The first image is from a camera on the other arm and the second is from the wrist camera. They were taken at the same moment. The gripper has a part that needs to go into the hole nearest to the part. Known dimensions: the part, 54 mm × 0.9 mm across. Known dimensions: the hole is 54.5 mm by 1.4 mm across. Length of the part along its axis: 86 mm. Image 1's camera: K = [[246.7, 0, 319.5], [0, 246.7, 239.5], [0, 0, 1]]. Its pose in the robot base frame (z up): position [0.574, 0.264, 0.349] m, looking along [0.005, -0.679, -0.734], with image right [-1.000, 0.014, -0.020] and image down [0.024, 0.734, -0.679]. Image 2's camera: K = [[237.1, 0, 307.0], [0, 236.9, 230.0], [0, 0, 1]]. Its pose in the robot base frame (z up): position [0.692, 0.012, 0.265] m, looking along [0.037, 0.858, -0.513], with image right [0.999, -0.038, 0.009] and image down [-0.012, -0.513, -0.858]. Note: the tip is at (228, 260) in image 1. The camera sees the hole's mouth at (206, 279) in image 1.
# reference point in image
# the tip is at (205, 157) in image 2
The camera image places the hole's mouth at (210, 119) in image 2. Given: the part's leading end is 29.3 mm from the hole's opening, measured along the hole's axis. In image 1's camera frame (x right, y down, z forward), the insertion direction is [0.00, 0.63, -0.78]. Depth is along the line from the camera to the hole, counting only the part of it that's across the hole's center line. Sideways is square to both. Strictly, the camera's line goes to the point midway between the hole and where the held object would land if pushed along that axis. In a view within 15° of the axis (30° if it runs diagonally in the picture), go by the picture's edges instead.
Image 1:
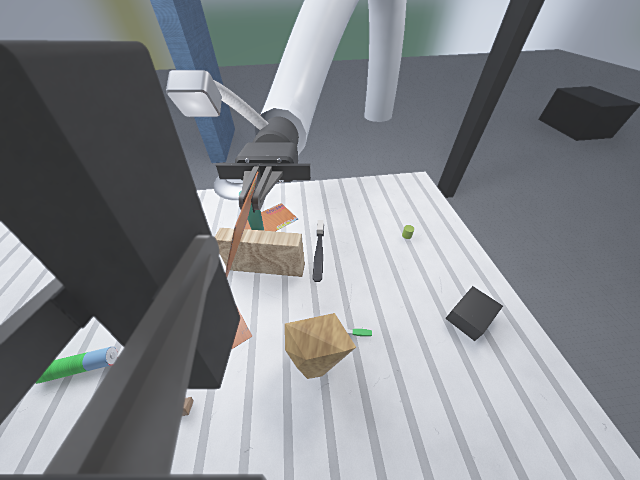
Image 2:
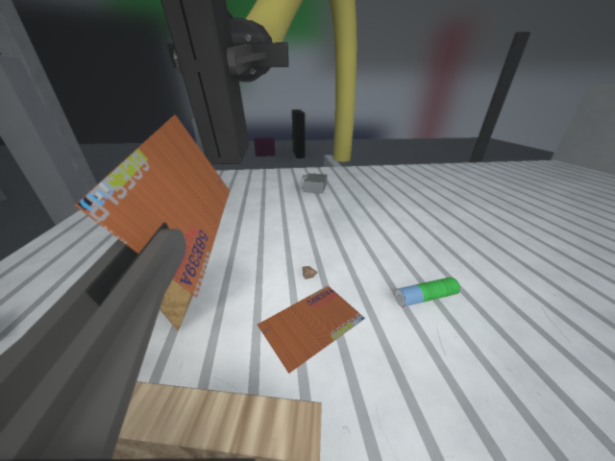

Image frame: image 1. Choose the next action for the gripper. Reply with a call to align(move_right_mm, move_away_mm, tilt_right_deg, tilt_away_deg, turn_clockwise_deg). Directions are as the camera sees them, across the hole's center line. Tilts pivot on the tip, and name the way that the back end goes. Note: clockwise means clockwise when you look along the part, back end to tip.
align(-6.3, -13.6, 1, -4, 20)
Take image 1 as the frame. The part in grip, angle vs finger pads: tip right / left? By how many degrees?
right, 4 deg
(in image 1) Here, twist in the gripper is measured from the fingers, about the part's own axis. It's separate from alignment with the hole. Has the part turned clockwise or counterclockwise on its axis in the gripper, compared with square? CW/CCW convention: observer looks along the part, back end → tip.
counterclockwise
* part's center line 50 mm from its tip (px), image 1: (243, 219)
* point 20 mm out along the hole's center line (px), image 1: (219, 252)
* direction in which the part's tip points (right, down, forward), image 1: [0.05, 0.59, -0.81]
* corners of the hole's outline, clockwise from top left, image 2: (197, 73), (200, 73), (220, 156), (218, 156)
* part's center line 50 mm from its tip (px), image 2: (179, 203)
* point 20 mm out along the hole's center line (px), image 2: (201, 128)
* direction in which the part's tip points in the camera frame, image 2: [-0.08, -0.67, 0.74]
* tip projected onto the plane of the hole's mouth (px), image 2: (217, 141)
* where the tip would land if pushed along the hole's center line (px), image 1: (212, 298)
